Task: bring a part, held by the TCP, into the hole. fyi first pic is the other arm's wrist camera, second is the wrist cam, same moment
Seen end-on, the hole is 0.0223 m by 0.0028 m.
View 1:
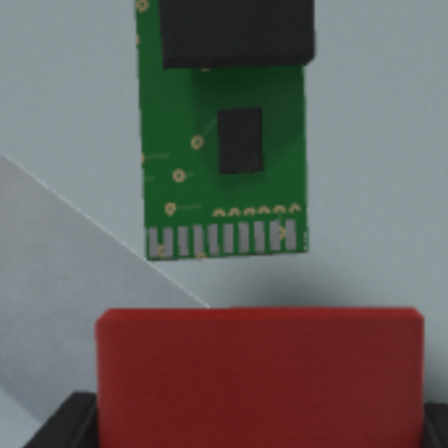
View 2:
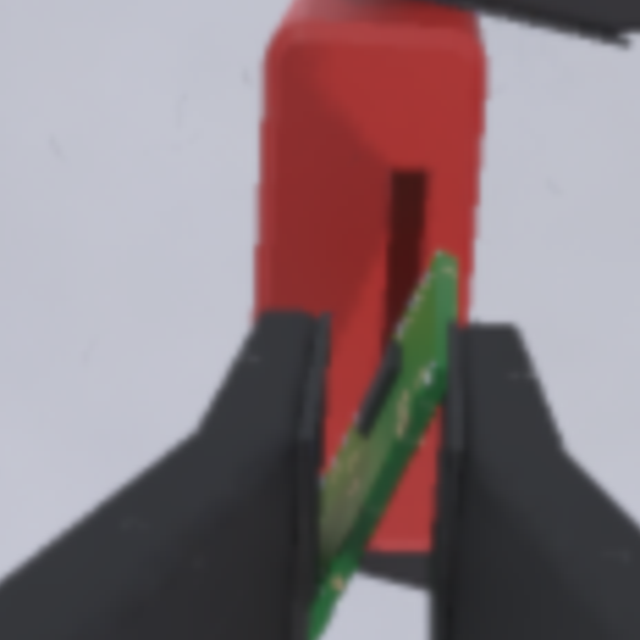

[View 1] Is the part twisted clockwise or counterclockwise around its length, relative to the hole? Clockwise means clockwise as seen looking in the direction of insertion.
Clockwise
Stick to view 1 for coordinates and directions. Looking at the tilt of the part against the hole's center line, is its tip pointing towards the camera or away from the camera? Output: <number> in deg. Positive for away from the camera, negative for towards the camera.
0
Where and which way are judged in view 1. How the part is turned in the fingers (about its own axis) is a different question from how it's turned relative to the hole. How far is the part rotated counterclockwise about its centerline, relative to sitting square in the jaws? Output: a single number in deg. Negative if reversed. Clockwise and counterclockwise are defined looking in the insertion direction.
-22
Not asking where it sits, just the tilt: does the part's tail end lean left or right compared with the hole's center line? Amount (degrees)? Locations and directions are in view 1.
Left, 1°
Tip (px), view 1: (226, 257)
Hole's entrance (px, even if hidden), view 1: (254, 308)
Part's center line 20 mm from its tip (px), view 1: (221, 91)
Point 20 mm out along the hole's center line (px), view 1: (252, 145)
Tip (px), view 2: (386, 375)
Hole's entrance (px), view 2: (400, 313)
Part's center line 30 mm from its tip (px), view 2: (373, 501)
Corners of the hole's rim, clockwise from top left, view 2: (392, 170), (428, 172), (408, 449), (374, 447)
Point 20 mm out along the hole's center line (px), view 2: (397, 378)
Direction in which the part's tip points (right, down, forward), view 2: [0.06, -0.37, 0.93]
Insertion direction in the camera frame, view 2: [0.05, -0.35, 0.93]
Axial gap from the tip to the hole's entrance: 6.5 mm
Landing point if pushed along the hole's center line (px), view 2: (387, 353)
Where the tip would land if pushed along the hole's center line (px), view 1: (227, 309)
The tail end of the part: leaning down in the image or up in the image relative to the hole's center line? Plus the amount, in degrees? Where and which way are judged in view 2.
Down, 1°
